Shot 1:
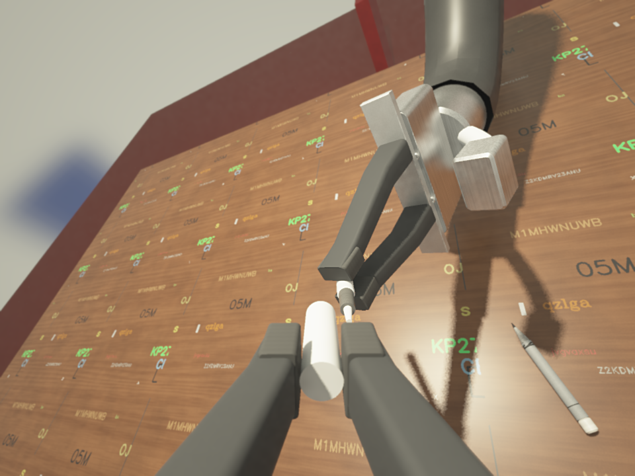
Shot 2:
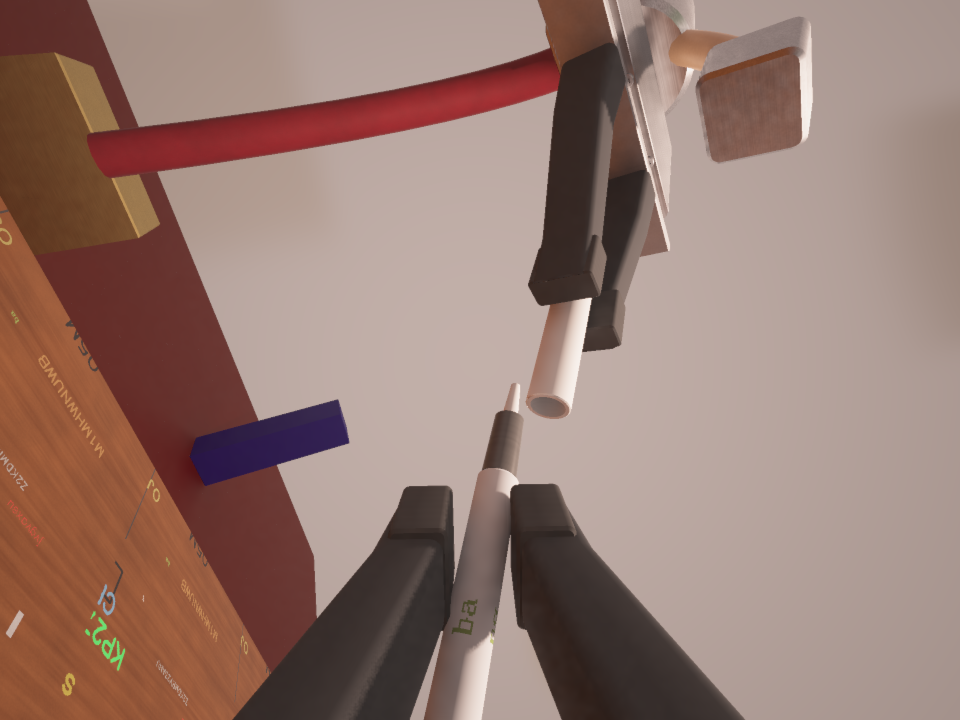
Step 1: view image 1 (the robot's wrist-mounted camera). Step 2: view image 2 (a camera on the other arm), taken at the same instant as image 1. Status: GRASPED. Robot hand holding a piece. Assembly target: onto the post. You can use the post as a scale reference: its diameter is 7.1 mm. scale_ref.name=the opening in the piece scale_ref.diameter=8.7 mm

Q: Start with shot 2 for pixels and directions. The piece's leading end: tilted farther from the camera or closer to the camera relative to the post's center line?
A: farther
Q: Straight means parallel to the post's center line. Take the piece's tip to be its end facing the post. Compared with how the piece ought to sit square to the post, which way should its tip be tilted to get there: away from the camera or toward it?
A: Toward it
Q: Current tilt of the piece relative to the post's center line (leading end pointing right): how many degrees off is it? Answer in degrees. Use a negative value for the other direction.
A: -4
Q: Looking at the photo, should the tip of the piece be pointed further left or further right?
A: It should be pointed further right.
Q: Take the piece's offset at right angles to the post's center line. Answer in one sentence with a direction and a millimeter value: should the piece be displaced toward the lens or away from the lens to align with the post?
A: It should be displaced 8.0 mm toward the lens.
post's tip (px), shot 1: (349, 321)
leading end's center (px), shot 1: (320, 314)
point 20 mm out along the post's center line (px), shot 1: (352, 354)
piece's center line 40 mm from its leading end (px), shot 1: (321, 381)
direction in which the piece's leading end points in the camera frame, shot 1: [0.01, -0.17, 0.98]
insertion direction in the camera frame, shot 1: [0.04, -0.27, 0.96]
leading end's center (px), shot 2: (547, 407)
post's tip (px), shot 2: (515, 385)
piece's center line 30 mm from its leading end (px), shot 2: (567, 318)
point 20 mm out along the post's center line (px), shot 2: (526, 325)
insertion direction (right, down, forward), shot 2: [-0.20, 0.74, -0.65]
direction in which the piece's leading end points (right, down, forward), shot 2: [-0.27, 0.77, -0.58]
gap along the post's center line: 1.3 mm
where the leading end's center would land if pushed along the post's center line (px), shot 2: (547, 411)
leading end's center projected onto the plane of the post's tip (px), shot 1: (320, 313)
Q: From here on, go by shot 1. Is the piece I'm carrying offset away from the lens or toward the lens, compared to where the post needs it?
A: It's offset toward the lens.
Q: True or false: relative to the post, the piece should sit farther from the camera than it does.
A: True
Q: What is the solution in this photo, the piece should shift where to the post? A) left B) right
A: B
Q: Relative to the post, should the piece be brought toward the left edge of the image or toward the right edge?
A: It should be brought toward the right edge.
